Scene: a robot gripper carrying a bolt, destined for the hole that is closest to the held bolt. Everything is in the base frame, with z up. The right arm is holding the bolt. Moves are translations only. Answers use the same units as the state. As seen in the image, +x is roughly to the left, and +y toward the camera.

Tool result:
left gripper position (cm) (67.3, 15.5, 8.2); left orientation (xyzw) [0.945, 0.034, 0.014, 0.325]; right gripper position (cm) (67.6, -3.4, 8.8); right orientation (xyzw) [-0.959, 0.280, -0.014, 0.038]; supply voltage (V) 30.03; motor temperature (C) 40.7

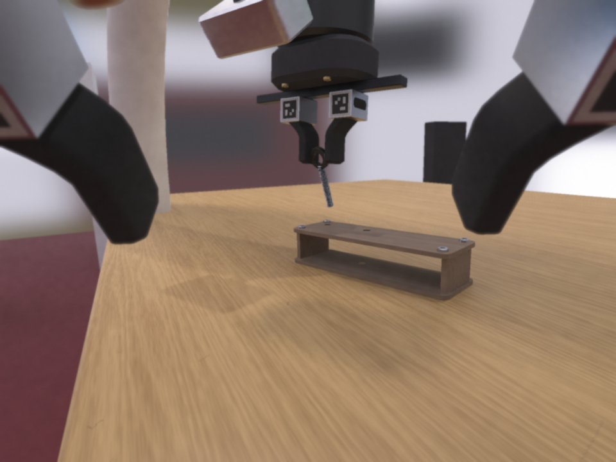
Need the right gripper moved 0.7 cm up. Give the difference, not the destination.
(0.0, 0.0, 0.7)
